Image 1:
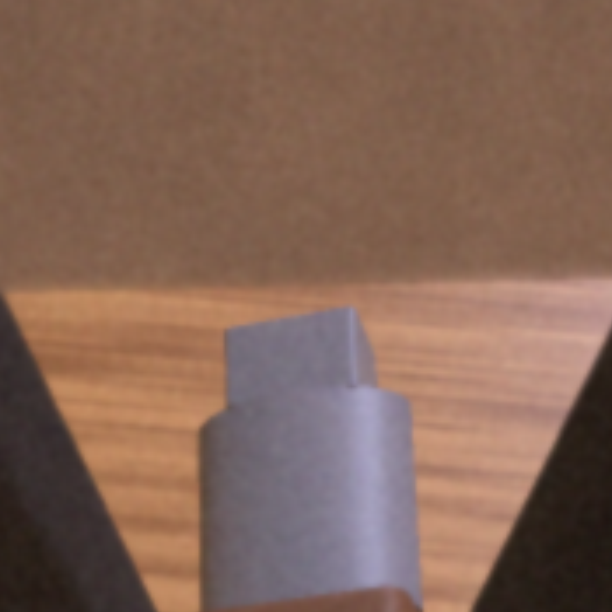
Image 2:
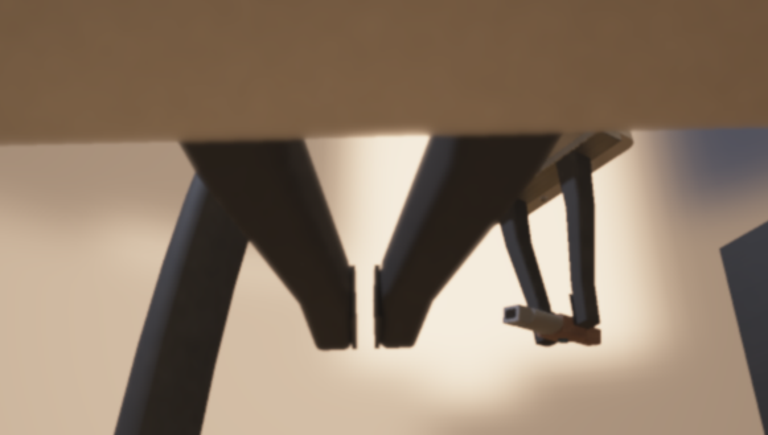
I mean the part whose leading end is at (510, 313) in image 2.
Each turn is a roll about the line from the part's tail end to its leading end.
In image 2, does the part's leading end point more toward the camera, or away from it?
toward

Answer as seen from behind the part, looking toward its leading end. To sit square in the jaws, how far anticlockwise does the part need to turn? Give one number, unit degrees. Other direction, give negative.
-15
